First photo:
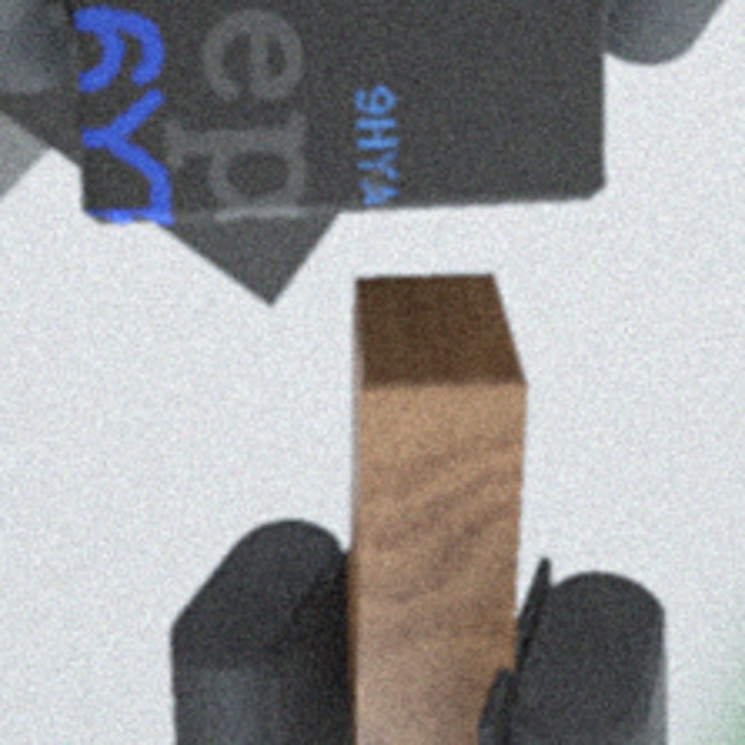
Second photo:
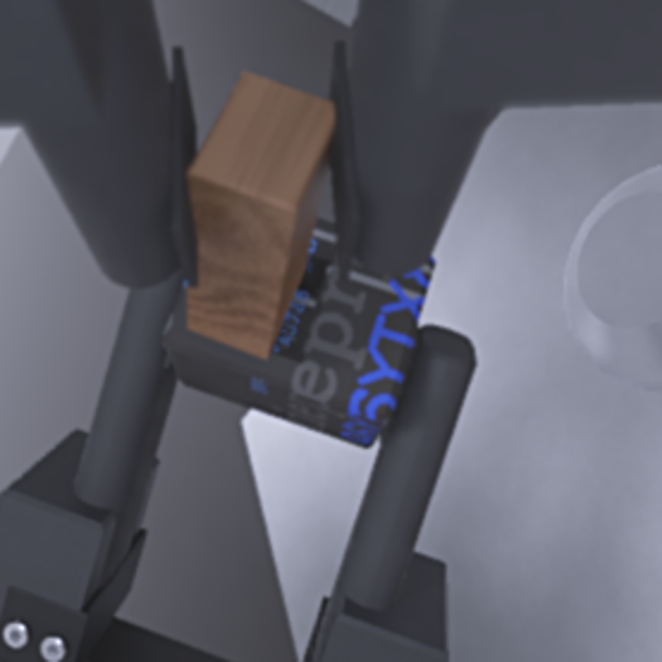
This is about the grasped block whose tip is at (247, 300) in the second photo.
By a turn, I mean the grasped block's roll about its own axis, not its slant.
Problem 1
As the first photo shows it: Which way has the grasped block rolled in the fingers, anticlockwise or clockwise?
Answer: Anticlockwise

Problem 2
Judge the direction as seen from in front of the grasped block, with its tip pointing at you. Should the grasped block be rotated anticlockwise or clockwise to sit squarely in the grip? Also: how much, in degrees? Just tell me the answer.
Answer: Clockwise, 23.4°
